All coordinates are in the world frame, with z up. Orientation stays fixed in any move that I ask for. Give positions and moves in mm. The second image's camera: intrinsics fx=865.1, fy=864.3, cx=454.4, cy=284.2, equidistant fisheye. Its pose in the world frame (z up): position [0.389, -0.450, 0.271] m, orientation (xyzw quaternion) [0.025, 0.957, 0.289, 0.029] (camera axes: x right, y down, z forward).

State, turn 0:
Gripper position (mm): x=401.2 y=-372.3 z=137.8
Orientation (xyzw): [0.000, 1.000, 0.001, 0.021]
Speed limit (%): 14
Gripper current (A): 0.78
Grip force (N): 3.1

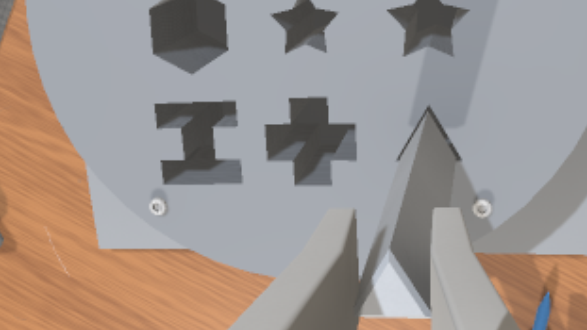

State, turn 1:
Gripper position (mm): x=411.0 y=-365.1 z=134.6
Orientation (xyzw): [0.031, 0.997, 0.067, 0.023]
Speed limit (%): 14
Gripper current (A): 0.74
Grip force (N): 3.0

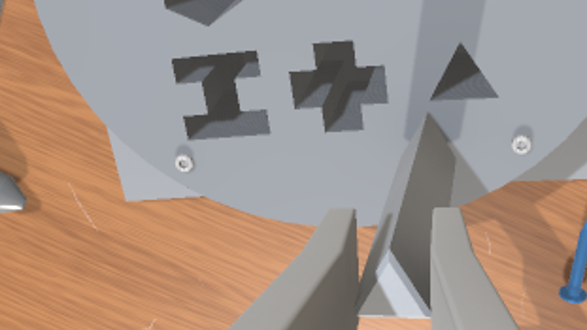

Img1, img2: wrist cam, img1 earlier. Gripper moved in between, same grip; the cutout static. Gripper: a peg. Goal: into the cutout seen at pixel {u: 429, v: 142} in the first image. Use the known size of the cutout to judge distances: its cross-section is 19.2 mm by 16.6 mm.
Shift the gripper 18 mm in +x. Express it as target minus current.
x=18.0 y=0.0 z=0.0

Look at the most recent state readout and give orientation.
[0.031, 0.997, 0.067, 0.023]
